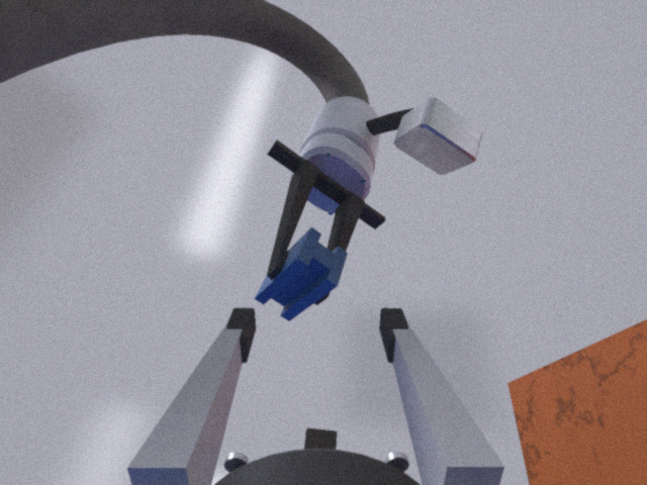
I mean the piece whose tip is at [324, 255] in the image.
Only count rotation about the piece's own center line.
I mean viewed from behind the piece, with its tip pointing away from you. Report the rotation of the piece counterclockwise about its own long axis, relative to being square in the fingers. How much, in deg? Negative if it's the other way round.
4
